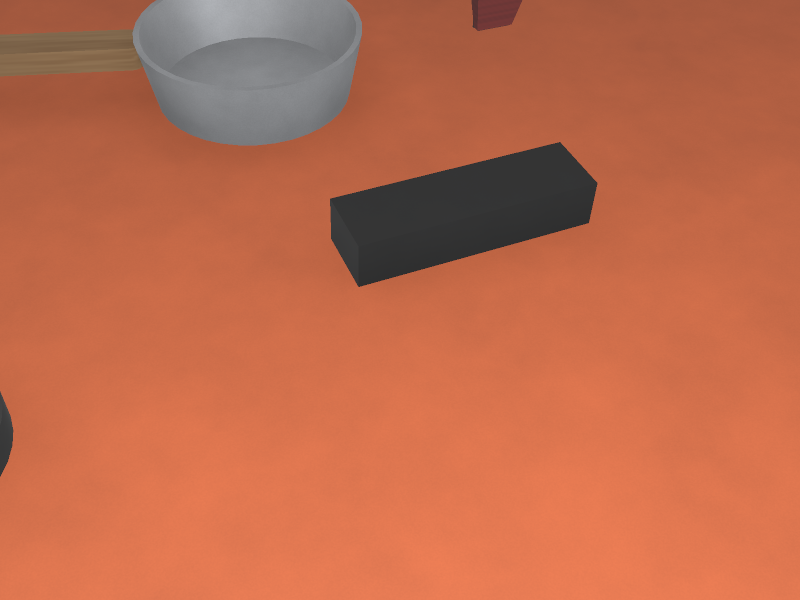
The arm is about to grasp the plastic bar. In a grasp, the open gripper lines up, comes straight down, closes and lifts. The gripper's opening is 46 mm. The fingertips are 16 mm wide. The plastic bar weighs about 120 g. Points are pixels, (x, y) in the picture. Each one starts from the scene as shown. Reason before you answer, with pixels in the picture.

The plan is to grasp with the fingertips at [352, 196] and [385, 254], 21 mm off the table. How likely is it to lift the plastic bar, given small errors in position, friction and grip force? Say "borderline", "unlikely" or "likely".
Way in: clear.
The fingers overlap it by 6 mm from their tips.
Width at the pads: 38 mm
Once gripped, the pads press on it head-on.
Weight: about 120 g
Center of mass: [463, 211], 53 mm horizontally from the middle of where it's gripped
The pads can hold that.
Answer: likely

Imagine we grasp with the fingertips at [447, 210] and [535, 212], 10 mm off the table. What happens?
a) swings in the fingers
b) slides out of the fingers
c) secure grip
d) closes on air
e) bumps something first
Way in: a finger hits the plastic bar at [538, 179].
Answer: e

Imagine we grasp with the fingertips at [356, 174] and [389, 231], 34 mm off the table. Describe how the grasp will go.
Way in: clear.
Between the pads: nothing. They close 8 mm short of it.
Answer: The fingers miss it, and close on air.

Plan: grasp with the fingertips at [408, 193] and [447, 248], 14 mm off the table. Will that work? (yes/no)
Way in: clear.
The fingers overlap it by 13 mm from their tips.
Width at the pads: 37 mm
Once gripped, the pads press on it head-on.
Weight: about 120 g
Center of mass: [463, 211], 21 mm horizontally from the middle of where it's gripped
The pads can hold that.
Answer: yes

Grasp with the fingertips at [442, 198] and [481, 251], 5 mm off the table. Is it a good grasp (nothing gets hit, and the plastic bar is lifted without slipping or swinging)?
Way in: clear.
The fingers overlap it by 22 mm from their tips.
Width at the pads: 37 mm
Once gripped, the pads press on it head-on.
Weight: about 120 g
Center of mass: [463, 211], 1 mm horizontally from the middle of where it's gripped
The pads can hold that.
Answer: Yes

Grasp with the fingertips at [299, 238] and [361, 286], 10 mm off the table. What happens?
Way in: clear.
The fingers overlap it by 17 mm from their tips.
They only catch its edge, so the first finger pushes it aside.
Answer: A finger catches its edge, and pushes it aside.
